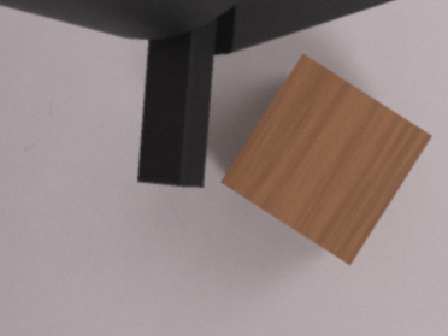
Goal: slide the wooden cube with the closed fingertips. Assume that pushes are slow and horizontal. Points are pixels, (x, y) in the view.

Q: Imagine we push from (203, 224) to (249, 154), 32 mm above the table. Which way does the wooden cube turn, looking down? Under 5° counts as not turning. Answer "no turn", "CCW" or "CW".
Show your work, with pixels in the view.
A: In the view, it goes mostly up.
The center of mass is at (319, 159).
The push's line passes left of the center of mass.
Pushing up, left of the center of mass, turns it clockwise.
Answer: CW
